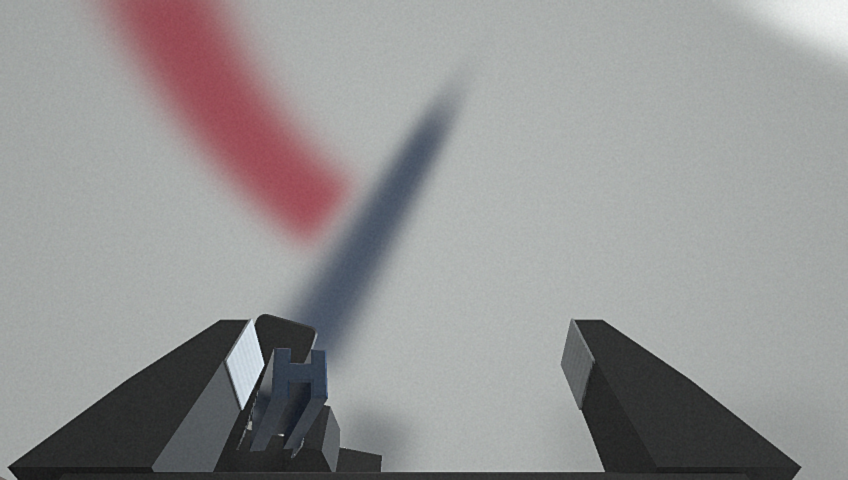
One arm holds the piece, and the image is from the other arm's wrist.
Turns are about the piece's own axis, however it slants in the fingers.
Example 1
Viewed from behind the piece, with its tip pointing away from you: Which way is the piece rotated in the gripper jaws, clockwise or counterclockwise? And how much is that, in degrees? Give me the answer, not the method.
Clockwise, 13.2 degrees
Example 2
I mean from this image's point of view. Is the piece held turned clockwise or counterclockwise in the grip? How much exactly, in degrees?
Counterclockwise, 13.2 degrees
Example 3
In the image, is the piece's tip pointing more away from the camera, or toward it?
Toward
